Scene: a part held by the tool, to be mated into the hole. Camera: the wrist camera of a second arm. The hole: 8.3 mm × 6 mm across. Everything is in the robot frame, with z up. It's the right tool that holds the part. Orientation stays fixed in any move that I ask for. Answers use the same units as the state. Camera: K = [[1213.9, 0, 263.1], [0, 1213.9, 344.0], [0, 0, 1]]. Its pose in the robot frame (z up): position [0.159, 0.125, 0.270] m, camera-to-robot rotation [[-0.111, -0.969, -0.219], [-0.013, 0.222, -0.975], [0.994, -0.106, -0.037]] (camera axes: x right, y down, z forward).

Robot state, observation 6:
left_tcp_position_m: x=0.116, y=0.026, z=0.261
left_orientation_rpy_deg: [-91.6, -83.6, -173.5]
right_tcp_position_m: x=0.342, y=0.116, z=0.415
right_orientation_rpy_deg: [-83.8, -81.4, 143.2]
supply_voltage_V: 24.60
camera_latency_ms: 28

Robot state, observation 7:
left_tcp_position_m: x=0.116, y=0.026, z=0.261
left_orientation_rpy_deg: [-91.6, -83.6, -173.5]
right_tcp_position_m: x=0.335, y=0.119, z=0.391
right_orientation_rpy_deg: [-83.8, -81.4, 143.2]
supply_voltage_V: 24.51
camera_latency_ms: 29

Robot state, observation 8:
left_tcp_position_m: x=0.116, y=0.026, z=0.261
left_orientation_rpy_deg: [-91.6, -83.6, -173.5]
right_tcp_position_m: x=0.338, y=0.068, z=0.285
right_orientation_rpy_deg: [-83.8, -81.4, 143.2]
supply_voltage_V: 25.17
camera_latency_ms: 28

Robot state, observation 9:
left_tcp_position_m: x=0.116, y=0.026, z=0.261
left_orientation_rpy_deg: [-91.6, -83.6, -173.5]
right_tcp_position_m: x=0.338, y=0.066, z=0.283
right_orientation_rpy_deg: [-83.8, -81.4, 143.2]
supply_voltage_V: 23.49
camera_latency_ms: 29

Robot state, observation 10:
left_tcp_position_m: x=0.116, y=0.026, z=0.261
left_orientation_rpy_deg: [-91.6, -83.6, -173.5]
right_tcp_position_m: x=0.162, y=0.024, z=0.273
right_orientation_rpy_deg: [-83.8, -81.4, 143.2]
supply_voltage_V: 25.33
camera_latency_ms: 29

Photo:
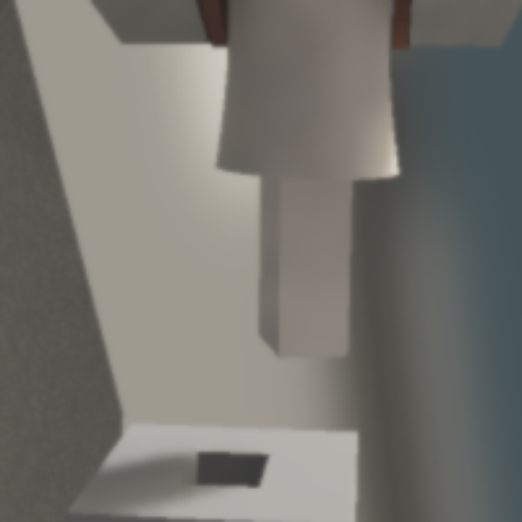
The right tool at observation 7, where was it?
x=0.335, y=0.119, z=0.391
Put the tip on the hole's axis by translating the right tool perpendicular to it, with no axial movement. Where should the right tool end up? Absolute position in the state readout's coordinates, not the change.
x=0.163, y=0.030, z=0.267
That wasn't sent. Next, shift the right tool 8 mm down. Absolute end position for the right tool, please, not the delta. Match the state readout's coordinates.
x=0.162, y=0.024, z=0.265
